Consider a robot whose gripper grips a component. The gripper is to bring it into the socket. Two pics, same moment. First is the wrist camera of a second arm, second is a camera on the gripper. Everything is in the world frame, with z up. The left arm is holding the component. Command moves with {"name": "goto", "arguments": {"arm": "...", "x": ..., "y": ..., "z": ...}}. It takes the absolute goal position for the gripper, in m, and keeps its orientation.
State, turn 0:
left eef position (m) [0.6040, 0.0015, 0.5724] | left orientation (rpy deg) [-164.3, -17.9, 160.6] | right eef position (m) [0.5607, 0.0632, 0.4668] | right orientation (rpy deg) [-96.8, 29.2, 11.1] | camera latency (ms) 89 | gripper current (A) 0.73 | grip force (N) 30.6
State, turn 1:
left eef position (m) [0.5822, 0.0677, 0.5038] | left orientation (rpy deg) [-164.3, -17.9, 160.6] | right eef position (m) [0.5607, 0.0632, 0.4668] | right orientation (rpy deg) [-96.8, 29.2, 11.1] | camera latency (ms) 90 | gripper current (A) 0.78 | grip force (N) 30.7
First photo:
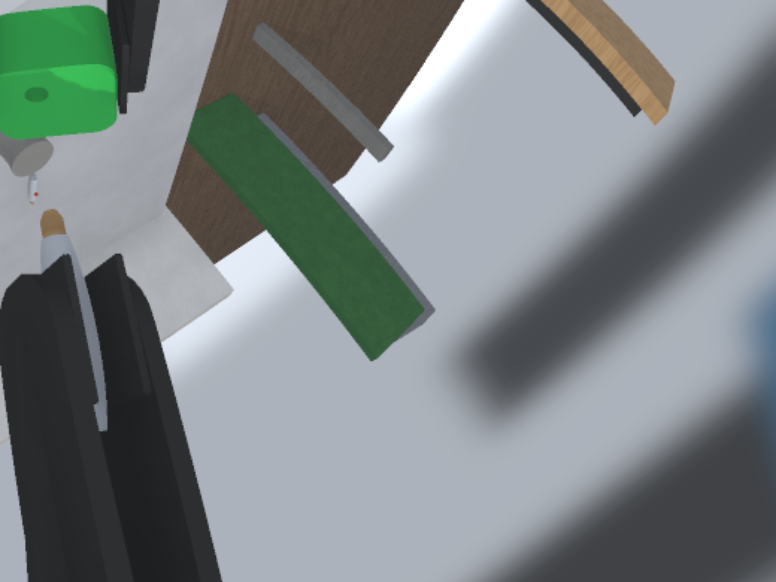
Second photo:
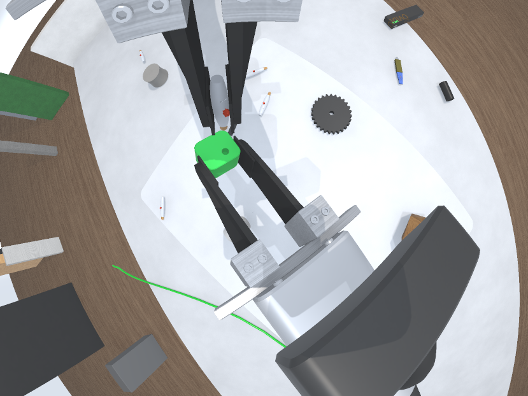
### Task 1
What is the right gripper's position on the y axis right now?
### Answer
0.0632 m
